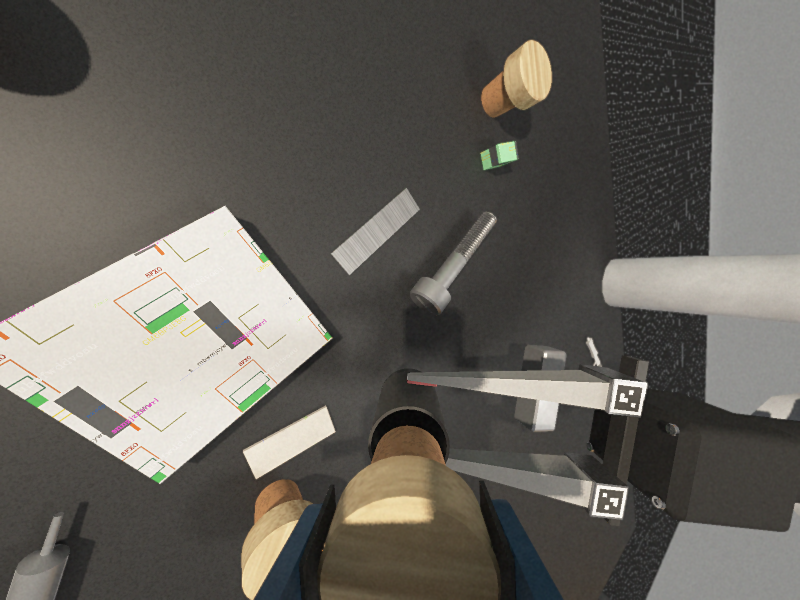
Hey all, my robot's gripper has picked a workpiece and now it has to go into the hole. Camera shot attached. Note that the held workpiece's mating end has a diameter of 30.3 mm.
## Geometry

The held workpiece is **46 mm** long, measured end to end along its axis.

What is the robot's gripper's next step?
Shift the workpiece 0.4 cm toward the viewer. Then push it straight in.
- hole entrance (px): (408, 446)
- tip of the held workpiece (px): (408, 458)
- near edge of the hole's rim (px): (408, 409)
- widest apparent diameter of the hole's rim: 76 px
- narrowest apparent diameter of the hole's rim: 73 px
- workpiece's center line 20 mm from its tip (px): (408, 499)
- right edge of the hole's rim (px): (446, 446)
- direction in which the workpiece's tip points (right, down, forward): [0.03, -0.05, 1.00]
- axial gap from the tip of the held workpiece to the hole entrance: 0.3 cm
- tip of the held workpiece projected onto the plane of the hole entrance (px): (408, 454)
